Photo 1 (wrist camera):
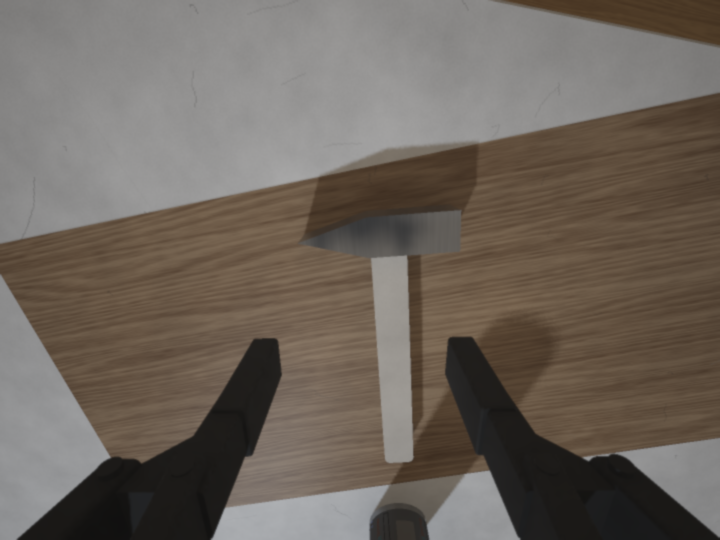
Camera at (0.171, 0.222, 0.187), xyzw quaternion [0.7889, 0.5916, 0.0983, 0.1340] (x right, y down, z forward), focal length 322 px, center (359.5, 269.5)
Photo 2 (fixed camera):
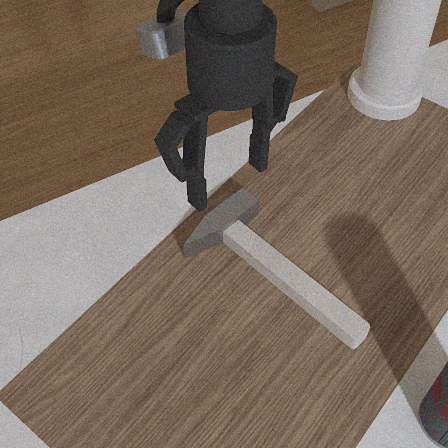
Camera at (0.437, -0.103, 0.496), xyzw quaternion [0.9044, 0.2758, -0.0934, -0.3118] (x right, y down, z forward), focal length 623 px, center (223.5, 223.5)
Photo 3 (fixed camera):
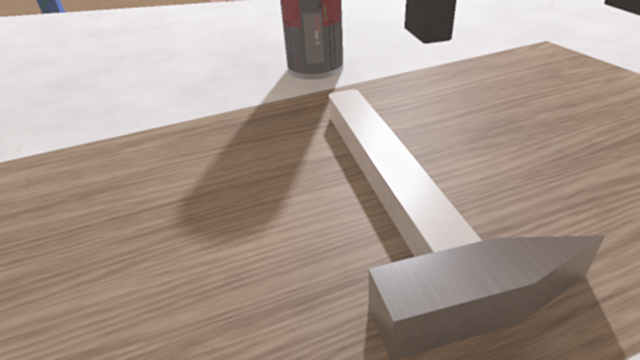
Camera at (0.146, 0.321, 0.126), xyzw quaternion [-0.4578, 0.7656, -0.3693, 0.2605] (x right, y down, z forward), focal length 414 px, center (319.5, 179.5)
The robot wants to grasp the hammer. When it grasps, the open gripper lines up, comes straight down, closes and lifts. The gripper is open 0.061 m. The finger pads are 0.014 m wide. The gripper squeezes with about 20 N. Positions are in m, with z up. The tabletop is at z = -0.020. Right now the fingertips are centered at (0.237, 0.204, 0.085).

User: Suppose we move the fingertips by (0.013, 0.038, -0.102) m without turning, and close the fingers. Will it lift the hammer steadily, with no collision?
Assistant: No
